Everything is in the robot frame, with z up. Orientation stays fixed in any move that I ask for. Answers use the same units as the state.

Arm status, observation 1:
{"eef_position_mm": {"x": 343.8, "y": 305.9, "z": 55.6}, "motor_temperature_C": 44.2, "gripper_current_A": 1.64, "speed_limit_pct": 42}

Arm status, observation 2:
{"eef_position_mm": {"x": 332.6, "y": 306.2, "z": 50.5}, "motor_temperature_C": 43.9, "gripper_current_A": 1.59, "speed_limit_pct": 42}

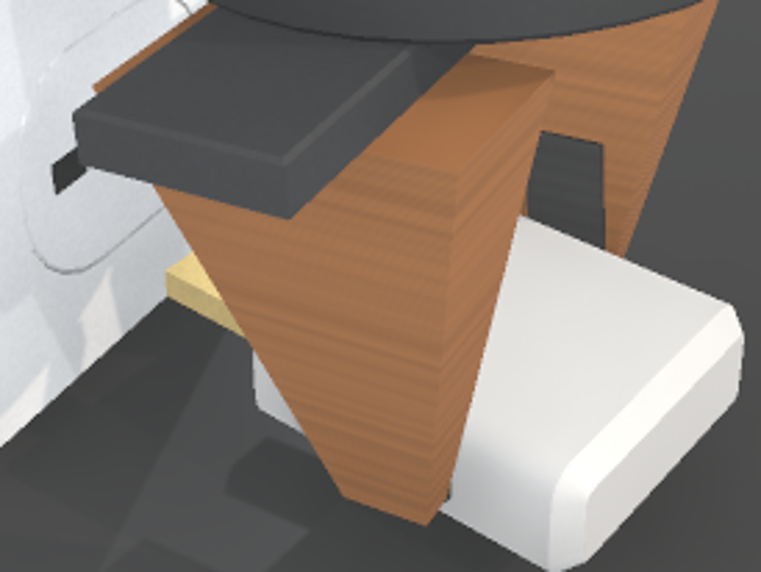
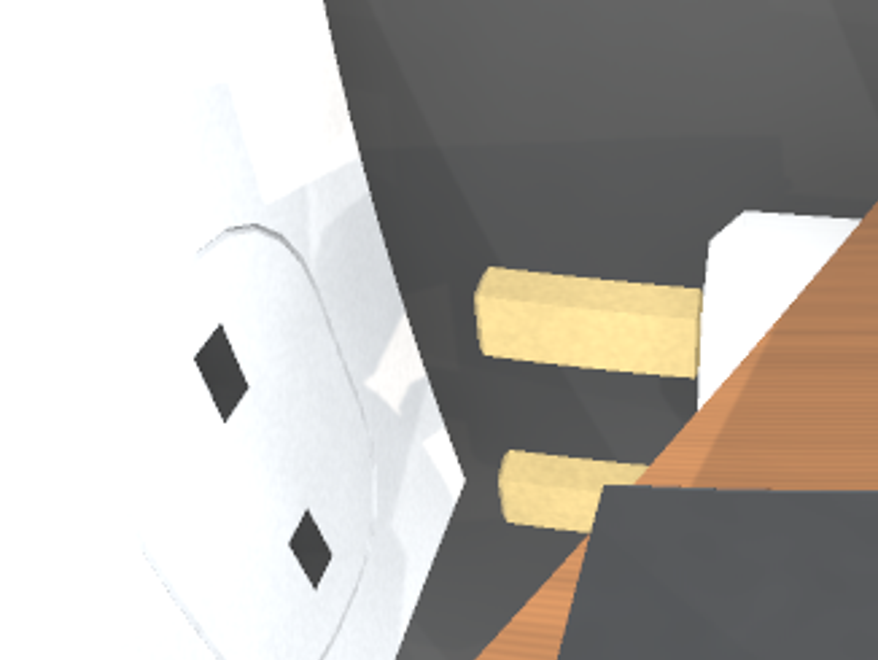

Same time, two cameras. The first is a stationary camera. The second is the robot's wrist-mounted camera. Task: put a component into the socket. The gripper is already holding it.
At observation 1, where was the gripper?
{"x": 343.8, "y": 305.9, "z": 55.6}
